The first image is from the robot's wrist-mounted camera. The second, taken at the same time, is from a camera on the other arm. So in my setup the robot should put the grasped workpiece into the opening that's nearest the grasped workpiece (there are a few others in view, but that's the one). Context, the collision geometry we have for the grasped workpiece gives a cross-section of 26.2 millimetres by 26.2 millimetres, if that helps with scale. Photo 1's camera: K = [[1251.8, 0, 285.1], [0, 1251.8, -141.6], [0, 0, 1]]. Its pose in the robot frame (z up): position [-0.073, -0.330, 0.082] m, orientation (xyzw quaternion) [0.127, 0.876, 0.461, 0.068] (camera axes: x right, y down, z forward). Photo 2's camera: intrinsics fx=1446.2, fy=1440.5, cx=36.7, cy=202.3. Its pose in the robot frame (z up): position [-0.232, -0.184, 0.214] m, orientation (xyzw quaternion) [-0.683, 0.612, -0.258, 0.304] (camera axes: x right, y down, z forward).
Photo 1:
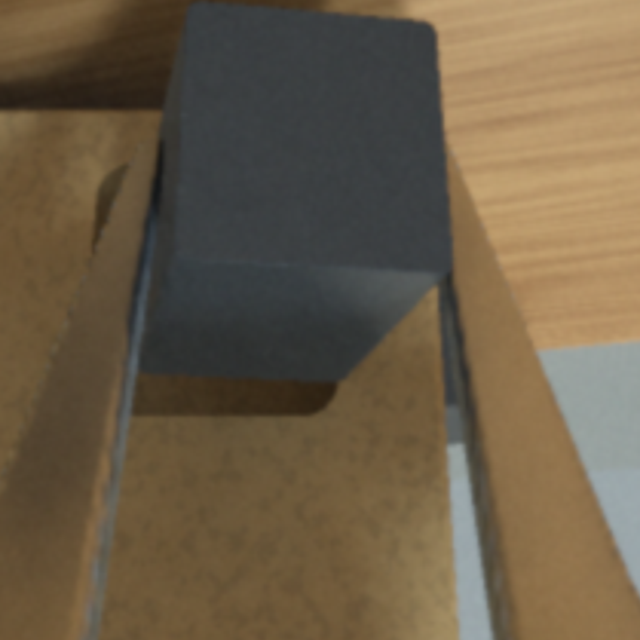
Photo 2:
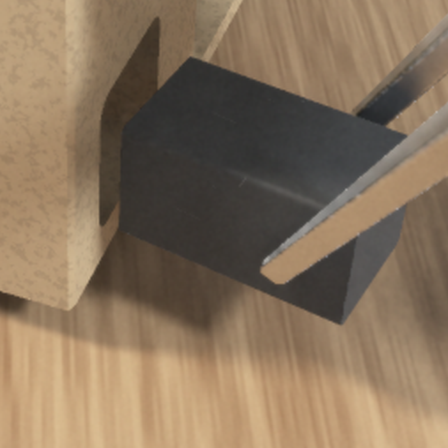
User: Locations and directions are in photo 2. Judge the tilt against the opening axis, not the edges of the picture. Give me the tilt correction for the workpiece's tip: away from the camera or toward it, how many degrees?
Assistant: Toward the camera, 8°
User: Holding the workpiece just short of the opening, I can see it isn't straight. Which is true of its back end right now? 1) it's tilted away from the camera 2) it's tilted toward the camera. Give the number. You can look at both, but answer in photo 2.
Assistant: 2
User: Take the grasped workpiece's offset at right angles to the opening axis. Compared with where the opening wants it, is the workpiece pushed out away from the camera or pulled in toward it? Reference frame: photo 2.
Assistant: Pulled in
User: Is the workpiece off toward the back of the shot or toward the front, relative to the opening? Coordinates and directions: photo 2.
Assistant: Toward the front
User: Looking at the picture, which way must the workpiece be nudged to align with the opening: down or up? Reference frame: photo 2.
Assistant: Up
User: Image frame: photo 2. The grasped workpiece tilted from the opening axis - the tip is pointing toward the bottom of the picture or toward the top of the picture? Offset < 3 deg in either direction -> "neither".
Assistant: Up
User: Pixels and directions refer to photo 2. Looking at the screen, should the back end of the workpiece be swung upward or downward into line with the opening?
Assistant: upward
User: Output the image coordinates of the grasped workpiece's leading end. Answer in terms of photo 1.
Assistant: (245, 268)
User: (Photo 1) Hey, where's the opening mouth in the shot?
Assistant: (212, 282)
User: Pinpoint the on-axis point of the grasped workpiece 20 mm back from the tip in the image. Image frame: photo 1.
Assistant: (271, 217)
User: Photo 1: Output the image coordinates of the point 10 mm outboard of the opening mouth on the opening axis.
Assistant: (208, 259)
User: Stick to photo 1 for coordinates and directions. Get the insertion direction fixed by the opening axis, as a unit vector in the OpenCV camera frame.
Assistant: [0.01, 0.57, 0.82]
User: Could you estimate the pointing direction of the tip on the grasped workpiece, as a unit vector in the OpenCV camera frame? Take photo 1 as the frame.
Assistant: [-0.17, 0.56, 0.81]
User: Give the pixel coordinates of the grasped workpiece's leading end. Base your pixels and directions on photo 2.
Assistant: (155, 143)
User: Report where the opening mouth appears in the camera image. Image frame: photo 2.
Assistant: (129, 121)
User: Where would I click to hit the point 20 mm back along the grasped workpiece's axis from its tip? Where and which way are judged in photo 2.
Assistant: (249, 181)
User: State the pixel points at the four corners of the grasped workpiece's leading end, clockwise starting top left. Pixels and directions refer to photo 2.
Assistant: (192, 53), (185, 157), (118, 233), (121, 128)
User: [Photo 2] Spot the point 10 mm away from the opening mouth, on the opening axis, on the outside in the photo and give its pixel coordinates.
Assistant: (179, 134)
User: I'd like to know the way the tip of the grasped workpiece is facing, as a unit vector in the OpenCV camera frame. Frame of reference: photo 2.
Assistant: [-0.84, -0.36, 0.41]
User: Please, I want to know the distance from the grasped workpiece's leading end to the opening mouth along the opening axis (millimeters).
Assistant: 7 mm
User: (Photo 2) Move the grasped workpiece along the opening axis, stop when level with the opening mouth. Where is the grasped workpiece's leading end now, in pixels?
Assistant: (121, 135)
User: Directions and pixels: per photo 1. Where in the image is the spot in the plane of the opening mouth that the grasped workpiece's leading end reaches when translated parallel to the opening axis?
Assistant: (247, 284)
